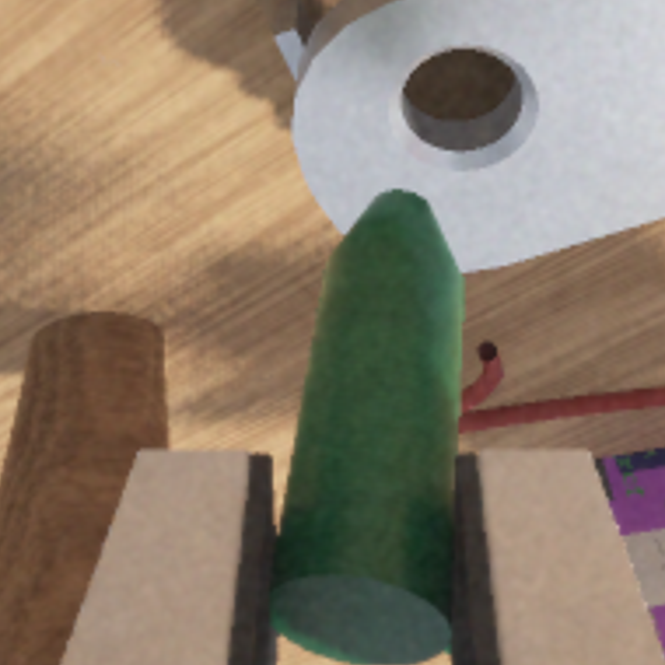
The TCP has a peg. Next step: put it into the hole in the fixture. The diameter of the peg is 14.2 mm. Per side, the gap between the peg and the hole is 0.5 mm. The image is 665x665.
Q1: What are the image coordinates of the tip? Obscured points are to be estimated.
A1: (401, 211)
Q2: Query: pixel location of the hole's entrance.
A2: (463, 109)
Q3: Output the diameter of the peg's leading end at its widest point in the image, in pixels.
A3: 64
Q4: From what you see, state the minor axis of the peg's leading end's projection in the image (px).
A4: 43
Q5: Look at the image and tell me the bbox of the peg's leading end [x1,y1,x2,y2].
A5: [369, 189, 432, 233]
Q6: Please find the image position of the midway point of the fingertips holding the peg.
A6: (363, 536)
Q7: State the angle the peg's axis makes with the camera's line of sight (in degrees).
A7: 50.7
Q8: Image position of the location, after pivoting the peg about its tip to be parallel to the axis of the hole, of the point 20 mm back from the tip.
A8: (409, 370)
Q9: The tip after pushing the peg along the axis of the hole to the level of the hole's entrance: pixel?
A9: (396, 120)
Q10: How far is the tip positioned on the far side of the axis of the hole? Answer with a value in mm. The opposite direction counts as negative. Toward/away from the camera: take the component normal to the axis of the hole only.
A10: 0.8
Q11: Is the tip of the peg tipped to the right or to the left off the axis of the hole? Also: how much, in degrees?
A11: 8.0° right
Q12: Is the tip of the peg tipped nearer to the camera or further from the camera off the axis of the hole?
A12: nearer
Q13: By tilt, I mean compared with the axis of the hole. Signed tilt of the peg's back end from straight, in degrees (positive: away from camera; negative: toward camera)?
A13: +8.3°
